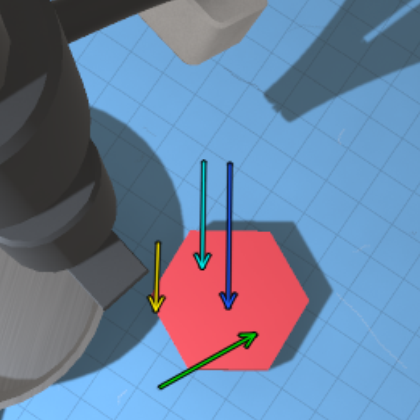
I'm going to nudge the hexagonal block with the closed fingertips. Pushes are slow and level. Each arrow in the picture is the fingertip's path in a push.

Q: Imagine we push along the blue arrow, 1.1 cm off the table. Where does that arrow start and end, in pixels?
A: From (230, 164) to (228, 307)

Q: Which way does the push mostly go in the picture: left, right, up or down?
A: down

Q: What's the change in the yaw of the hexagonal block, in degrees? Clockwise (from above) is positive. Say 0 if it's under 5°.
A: 0
